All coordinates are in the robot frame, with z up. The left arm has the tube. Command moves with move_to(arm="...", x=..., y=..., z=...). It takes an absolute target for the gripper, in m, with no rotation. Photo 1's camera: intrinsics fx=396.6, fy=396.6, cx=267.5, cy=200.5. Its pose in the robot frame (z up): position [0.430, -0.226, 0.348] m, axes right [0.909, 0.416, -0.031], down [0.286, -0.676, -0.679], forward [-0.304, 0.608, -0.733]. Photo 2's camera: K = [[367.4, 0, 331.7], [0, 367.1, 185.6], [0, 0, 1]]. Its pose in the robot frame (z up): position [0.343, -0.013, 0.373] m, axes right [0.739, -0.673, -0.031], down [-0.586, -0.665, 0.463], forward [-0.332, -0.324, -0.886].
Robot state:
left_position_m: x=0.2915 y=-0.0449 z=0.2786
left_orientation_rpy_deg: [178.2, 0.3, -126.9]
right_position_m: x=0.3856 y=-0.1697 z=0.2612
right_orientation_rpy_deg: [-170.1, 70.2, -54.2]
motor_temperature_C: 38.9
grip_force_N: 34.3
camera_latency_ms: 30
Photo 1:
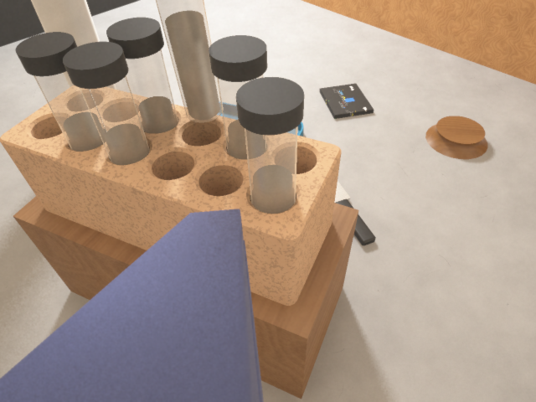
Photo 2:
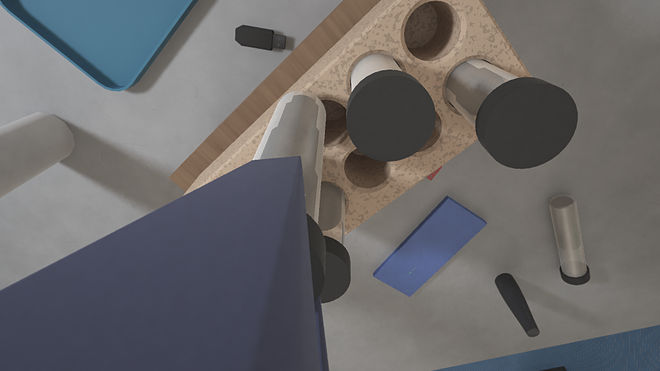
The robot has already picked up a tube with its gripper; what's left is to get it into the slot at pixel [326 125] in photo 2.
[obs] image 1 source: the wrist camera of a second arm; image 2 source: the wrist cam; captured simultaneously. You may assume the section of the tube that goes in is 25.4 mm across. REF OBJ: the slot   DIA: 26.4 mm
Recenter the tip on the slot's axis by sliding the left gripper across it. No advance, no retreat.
move_to(arm="left", x=0.2959, y=-0.0588, z=0.2786)
